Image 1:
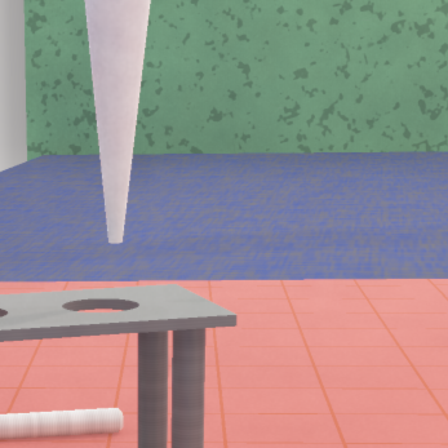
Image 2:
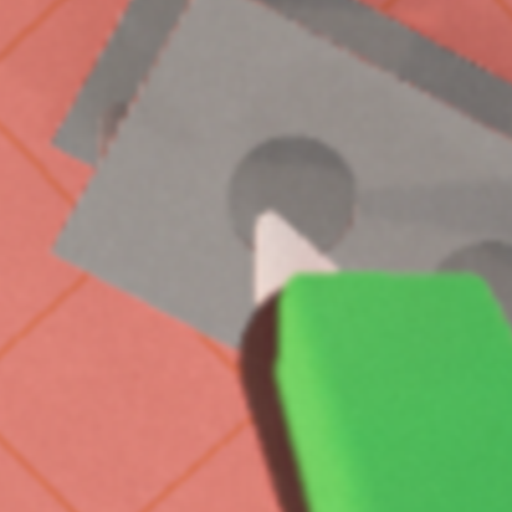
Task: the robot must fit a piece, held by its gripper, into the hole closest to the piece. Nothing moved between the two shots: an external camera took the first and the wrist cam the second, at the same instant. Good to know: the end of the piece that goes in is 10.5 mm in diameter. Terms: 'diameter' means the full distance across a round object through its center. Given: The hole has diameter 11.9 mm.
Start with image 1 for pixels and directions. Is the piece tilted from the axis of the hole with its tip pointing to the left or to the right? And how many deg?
left, 0.6°
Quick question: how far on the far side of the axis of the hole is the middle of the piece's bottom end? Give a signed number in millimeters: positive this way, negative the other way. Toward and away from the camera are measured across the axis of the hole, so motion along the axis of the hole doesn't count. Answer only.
1.8
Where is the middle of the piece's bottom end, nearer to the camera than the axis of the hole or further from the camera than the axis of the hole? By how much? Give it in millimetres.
further, 1.8 mm
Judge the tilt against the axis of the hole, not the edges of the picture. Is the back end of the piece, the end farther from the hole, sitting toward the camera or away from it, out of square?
Toward the camera
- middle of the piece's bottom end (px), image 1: x=115, y=242
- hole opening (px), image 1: x=100, y=305
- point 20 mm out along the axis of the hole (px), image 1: x=99, y=172
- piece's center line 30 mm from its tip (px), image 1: x=117, y=36
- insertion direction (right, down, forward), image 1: [0.03, 0.95, 0.31]
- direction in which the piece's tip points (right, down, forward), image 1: [0.02, 0.94, 0.35]
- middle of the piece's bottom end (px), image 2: x=269, y=224
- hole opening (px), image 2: x=292, y=199
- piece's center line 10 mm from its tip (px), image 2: x=281, y=253
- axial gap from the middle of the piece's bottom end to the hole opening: 9.4 mm
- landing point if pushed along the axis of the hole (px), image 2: x=260, y=195
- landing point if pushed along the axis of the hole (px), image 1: x=115, y=303
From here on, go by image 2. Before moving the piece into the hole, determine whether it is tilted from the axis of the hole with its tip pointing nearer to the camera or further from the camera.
further
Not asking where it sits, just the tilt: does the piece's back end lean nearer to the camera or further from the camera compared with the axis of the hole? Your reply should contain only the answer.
nearer
